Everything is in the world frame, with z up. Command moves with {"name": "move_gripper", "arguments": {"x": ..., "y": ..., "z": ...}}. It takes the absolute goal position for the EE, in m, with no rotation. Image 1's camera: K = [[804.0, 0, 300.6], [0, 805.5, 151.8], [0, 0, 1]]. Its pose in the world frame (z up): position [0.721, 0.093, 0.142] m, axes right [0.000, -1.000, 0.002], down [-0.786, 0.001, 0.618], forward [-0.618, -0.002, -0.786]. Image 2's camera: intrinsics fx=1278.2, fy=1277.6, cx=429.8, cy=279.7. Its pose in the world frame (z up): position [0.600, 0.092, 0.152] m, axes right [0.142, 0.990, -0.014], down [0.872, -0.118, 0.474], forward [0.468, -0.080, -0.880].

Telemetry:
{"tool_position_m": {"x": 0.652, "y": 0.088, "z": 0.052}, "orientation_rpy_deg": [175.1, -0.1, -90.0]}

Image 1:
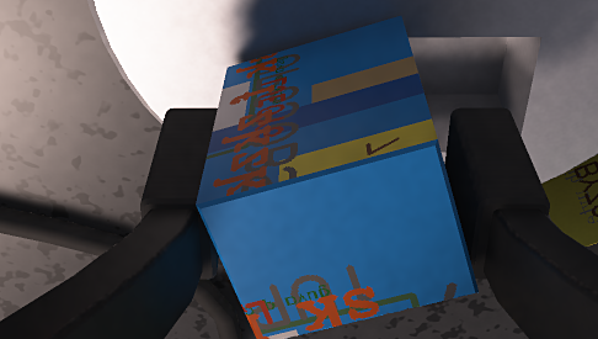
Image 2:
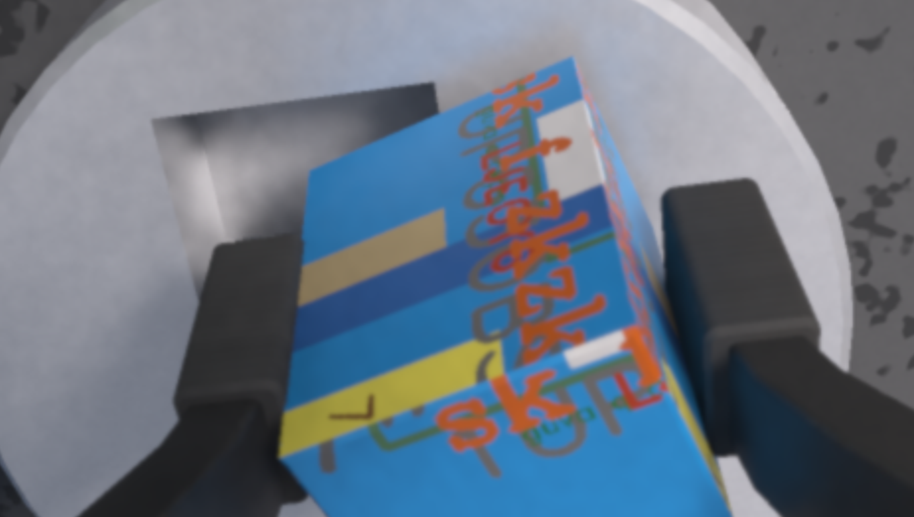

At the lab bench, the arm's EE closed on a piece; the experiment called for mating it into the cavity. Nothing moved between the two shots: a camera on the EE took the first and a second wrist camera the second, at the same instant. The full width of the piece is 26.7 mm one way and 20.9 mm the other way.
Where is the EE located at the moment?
{"x": 0.652, "y": 0.088, "z": 0.052}
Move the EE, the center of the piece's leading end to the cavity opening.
{"name": "move_gripper", "arguments": {"x": 0.651, "y": 0.071, "z": 0.050}}
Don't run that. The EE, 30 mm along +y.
{"name": "move_gripper", "arguments": {"x": 0.652, "y": 0.118, "z": 0.052}}
